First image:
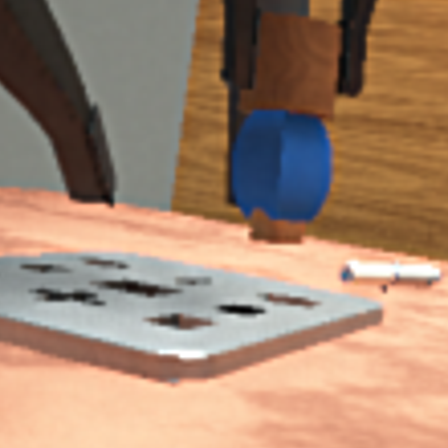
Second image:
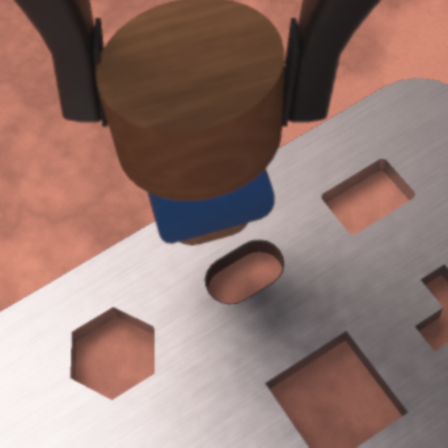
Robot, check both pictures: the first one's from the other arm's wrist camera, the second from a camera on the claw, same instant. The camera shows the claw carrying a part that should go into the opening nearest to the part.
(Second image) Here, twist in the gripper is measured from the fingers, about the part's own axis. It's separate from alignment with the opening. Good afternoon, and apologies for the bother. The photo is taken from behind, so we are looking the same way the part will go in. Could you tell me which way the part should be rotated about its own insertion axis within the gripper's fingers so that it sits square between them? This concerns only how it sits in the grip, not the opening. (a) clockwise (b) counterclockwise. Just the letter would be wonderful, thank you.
a
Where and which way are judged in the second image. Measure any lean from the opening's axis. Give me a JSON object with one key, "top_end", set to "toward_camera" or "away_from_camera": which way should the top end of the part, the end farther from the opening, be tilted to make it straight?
{"top_end": "away_from_camera"}
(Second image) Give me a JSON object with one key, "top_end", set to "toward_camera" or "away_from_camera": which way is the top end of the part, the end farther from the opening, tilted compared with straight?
{"top_end": "toward_camera"}
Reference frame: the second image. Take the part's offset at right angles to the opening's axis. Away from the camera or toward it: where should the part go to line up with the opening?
Toward it
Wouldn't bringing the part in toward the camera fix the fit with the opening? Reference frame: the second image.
Yes
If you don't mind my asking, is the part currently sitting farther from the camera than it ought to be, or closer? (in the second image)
farther
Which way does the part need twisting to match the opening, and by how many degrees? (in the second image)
Counterclockwise, 17°
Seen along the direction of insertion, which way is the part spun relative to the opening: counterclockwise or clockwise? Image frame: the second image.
It's spun clockwise.
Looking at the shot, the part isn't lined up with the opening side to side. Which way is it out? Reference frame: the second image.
Left
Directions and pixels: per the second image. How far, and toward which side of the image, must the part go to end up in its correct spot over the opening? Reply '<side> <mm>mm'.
right 5.7mm
